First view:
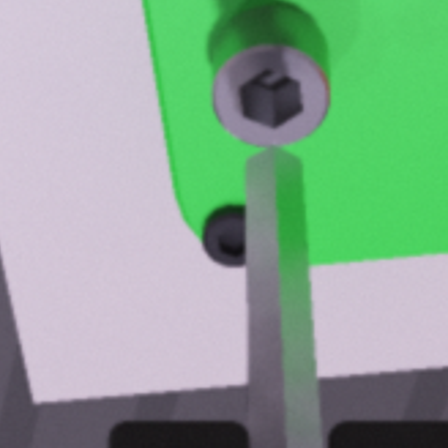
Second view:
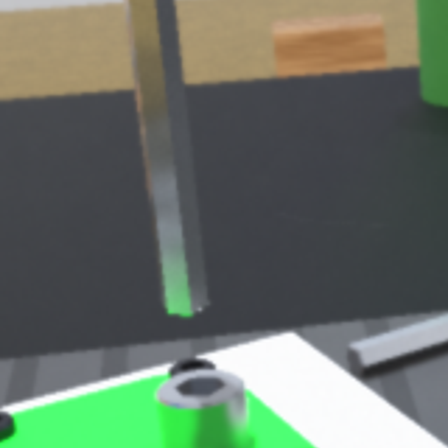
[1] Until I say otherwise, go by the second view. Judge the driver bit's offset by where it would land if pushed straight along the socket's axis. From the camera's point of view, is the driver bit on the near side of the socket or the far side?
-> The far side.
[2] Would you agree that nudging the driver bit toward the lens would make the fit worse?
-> No
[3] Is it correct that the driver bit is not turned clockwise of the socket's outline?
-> No
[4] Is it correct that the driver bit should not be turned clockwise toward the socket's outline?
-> Yes
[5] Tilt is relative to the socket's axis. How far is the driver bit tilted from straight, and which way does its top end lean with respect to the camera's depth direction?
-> 7 degrees, top end toward the camera
